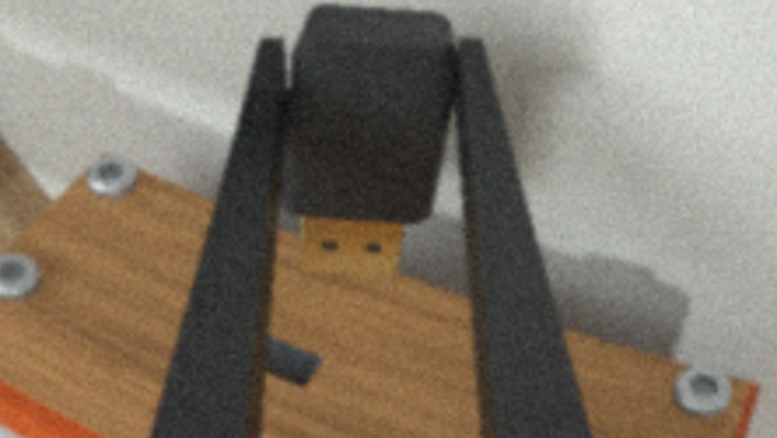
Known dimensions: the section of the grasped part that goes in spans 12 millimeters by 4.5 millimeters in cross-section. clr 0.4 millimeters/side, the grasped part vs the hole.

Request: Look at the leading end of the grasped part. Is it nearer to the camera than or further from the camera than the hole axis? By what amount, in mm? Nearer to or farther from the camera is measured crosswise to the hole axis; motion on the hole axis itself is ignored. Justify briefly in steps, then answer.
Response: Leading end at (347, 261), hole at (266, 353)
Gap along the axis ≈ 2.4 mm
Pushed straight in, it lands at (347, 273)
Its miss has a component of 81.6 px further from the camera
Scale that way ≈ 6.2 px/mm
Offset = 81.6 / 6.2 = 13.2 mm
Final answer: further, 13.2 mm
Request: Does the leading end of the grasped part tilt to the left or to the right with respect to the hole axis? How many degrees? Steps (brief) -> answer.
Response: Leading end at (347, 261)
30 mm back along its center line: (370, 94)
If it were straight, that would be at (355, 88)
The difference has a component of 15.5 px to the right
At about 9.17 px/mm, that's 15.5 / 9.17 = 1.7 mm
Its tail end leans asin(1.7 / 30) = 3° that way, so its leading end points to the left
Final answer: left, 3°
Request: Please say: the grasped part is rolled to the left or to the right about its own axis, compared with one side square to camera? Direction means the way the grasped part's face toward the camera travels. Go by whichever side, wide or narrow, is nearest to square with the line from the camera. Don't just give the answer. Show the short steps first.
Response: Across its leading end, its midline runs from (299, 257) to (396, 264)
Square to the camera, that would run from (299, 254) to (395, 267)
So it's rolled about 5° to the right
Final answer: right
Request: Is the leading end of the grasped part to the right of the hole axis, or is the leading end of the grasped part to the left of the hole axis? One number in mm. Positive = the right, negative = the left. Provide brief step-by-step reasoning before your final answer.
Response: Leading end at (347, 261), hole at (266, 353)
Gap along the axis ≈ 2.4 mm
Pushed straight in, it lands at (347, 273)
Its miss has a component of 79.9 px to the right
Scale that way ≈ 8.27 px/mm
Offset = 79.9 / 8.27 = 9.7 mm
Final answer: 9.7
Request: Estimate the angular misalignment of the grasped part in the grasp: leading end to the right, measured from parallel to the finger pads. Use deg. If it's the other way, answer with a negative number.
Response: -5
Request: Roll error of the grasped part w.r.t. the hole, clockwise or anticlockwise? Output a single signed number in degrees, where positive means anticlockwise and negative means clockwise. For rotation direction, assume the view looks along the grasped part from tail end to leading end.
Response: 25
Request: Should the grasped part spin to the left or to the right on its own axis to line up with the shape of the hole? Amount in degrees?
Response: left, 25°
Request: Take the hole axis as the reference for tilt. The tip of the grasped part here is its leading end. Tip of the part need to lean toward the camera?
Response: Yes
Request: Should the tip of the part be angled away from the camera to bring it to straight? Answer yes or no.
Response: no
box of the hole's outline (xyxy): [208, 318, 325, 389]
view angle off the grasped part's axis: 38°
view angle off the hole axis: 36°
